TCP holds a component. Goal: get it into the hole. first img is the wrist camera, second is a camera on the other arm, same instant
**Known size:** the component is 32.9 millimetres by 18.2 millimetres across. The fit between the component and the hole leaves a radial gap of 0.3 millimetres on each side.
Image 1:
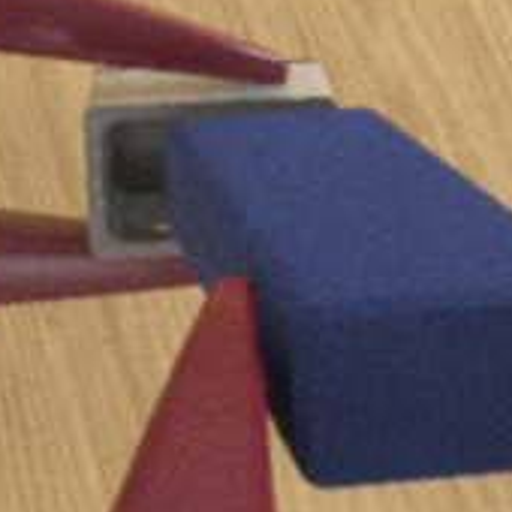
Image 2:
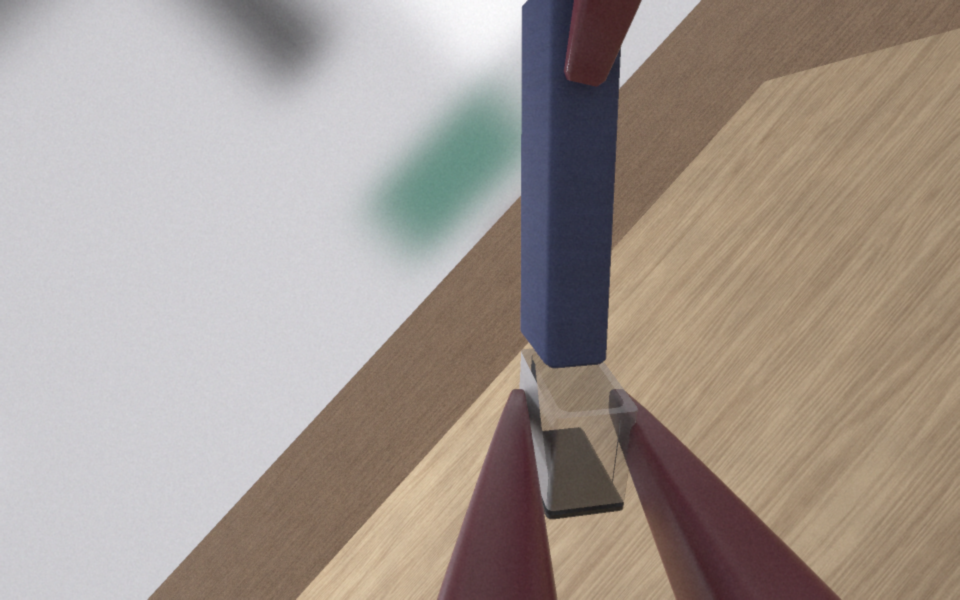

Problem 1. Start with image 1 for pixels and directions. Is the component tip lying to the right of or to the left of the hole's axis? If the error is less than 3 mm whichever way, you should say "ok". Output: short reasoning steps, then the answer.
Leading end at [275, 171], hole at [213, 178]
Gap along the axis ≈ 5.2 mm
Pushed straight in, it lands at [273, 163]
Its miss has a component of 60.6 px to the right
Scale that way ≈ 6.63 px/mm
Offset = 60.6 / 6.63 = 9.1 mm
Answer: Right
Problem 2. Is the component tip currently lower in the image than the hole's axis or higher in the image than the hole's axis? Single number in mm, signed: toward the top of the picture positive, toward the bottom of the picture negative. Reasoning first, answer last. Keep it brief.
Leading end at [275, 171], hole at [213, 178]
Gap along the axis ≈ 5.2 mm
Pushed straight in, it lands at [273, 163]
Its miss has a component of 14.6 px toward the top of the picture
Scale that way ≈ 6.49 px/mm
Offset = 14.6 / 6.49 = 2.2 mm
Answer: +2.2
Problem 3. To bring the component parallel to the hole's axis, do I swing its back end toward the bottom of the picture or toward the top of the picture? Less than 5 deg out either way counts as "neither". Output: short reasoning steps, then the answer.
Leading end at [275, 171]
50 mm back along its center line: [352, 258]
If it were straight, that would be at [297, 264]
The difference has a component of 4.5 px toward the top of the picture
At about 8.09 px/mm, that's 4.5 / 8.09 = 0.6 mm
Its back end leans asin(0.6 / 50) = 1° that way, so its leading end points toward the bottom of the picture
Answer: neither
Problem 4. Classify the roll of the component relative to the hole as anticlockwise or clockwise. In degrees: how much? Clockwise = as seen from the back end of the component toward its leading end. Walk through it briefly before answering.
Across its leading end, its midline runs from [173, 178] to [376, 164]
Matched to the hole, that would run from [173, 178] to [376, 164]
So it's rolled about 0°
Answer: 0 deg
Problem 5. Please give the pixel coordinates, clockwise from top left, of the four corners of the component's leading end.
[171, 125], [374, 112], [377, 216], [175, 231]
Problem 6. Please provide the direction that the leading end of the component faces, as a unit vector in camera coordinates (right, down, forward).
[-0.12, -0.12, 0.99]
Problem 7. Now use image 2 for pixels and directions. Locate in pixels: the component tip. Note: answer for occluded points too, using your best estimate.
[560, 347]
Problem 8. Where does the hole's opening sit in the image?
[574, 377]
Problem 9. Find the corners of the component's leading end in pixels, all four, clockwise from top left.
[522, 332], [569, 329], [604, 364], [549, 369]
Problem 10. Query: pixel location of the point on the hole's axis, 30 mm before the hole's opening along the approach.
[583, 283]
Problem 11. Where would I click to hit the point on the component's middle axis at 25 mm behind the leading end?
[562, 267]
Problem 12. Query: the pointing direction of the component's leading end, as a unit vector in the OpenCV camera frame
[0.02, 0.96, 0.29]
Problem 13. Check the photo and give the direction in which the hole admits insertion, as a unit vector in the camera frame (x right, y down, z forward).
[-0.01, 0.91, 0.41]
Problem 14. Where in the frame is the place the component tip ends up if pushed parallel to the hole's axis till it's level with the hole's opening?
[559, 362]
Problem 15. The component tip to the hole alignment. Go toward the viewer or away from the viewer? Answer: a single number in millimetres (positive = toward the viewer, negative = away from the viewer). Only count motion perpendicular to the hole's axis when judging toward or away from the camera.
+8.0
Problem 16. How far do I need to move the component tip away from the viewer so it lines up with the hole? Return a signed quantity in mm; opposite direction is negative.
-8.0
